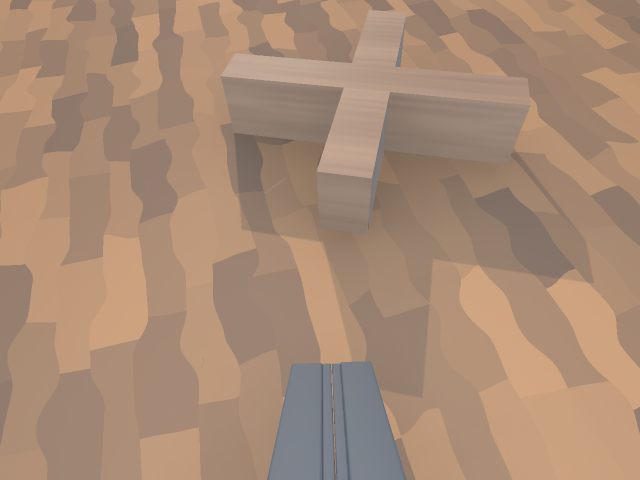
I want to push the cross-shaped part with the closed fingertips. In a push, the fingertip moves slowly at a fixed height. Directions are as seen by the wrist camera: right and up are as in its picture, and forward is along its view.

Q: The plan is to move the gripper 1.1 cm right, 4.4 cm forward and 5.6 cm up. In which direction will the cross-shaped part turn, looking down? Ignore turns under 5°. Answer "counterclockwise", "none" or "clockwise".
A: none
